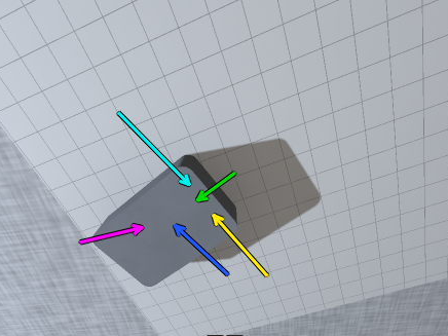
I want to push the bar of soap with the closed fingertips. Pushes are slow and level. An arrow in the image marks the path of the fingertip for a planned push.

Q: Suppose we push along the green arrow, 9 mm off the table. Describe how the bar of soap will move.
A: It slides along with almost no turn.
